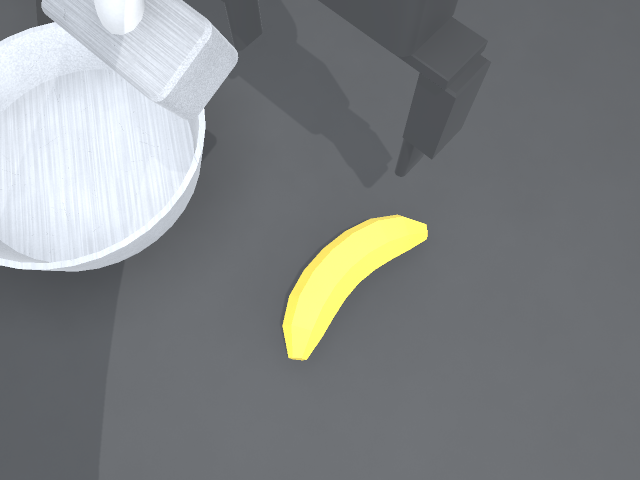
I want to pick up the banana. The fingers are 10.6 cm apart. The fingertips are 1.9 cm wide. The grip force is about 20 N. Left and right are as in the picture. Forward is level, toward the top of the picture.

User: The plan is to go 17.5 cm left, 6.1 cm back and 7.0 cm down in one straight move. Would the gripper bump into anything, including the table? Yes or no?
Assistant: Yes
